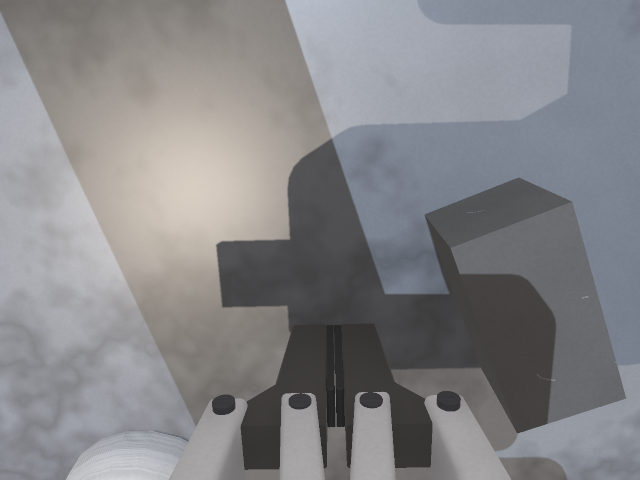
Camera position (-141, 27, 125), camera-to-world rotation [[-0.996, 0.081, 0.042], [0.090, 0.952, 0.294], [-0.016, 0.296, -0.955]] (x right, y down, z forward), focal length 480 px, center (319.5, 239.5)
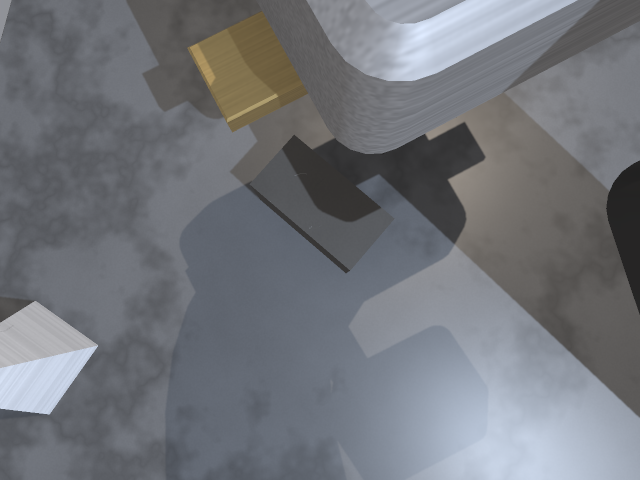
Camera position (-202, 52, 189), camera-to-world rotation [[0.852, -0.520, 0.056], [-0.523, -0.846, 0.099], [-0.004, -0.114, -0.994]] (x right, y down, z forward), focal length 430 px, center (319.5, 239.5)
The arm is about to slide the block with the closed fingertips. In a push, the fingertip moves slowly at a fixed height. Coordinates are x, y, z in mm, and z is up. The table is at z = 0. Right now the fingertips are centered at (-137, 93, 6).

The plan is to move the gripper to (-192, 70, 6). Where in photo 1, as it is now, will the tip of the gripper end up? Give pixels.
(537, 248)

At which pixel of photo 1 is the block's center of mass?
(518, 299)

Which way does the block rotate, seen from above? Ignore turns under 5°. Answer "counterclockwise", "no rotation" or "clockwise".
clockwise

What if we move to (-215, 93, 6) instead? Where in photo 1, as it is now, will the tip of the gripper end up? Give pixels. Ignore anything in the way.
(621, 320)

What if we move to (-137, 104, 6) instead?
(337, 377)
